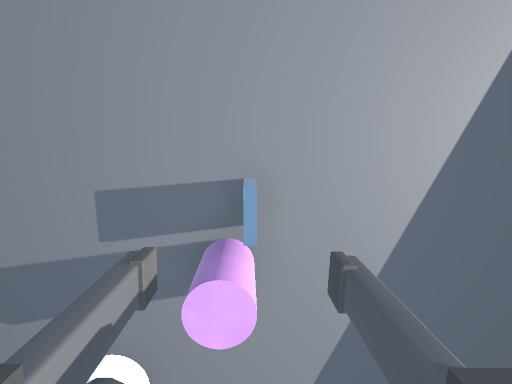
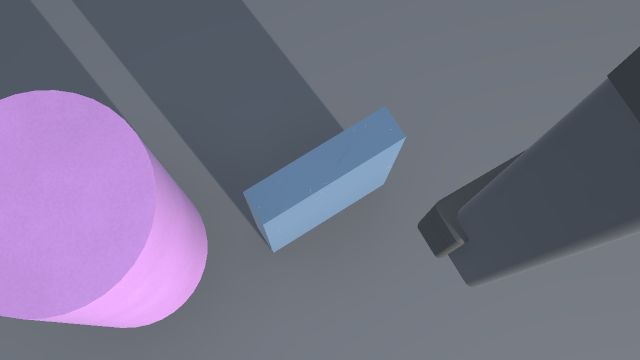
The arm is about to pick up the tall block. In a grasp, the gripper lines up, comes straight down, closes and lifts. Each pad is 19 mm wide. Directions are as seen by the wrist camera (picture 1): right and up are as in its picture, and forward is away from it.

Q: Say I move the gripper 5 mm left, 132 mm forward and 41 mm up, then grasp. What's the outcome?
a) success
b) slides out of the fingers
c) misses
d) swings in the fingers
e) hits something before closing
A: a

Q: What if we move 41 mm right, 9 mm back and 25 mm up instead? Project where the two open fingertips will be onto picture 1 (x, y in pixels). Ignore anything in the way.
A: (241, 220) and (423, 225)

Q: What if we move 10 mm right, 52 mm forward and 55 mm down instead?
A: (199, 329) and (323, 331)
